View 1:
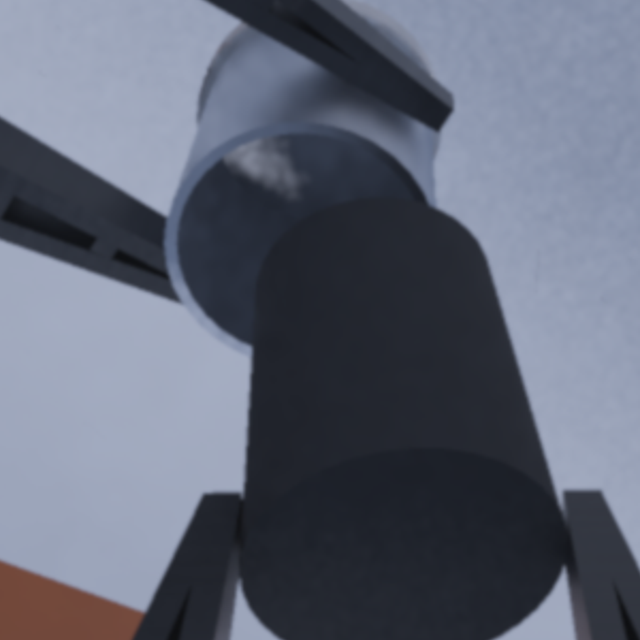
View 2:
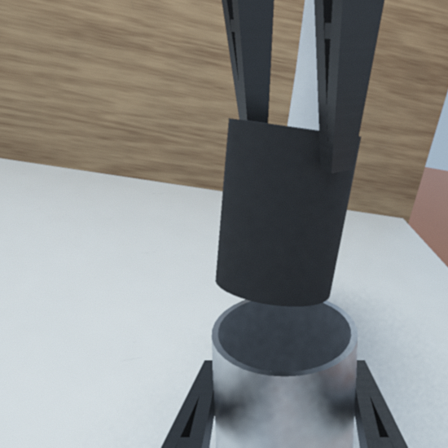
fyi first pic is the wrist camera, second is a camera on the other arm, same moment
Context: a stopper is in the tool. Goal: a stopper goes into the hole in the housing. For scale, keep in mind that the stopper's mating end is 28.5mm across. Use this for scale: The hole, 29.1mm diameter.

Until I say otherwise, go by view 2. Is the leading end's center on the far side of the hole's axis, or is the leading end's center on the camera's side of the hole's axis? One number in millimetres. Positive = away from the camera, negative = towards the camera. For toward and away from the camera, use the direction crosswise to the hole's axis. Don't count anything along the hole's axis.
8.4
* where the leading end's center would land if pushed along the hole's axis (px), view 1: (374, 264)
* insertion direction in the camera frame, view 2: [0.00, 0.96, 0.27]
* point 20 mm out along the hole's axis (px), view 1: (289, 338)
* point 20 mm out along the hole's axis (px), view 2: (284, 245)
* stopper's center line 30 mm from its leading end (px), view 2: (290, 157)

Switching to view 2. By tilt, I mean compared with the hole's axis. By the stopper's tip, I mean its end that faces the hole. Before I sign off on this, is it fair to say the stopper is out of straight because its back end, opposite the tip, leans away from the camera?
Yes

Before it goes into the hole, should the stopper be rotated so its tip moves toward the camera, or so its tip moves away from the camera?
It should be rotated so its tip moves away from the camera.
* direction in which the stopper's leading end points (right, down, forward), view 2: [-0.14, 0.99, 0.07]
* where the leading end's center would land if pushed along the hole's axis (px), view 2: (272, 309)
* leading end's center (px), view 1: (373, 290)
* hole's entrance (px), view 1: (301, 248)
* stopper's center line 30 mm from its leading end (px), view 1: (398, 503)
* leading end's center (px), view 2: (272, 285)

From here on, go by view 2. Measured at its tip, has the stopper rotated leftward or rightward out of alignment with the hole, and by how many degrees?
Leftward, 8°
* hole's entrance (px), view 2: (284, 329)
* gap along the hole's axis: 6.1 mm
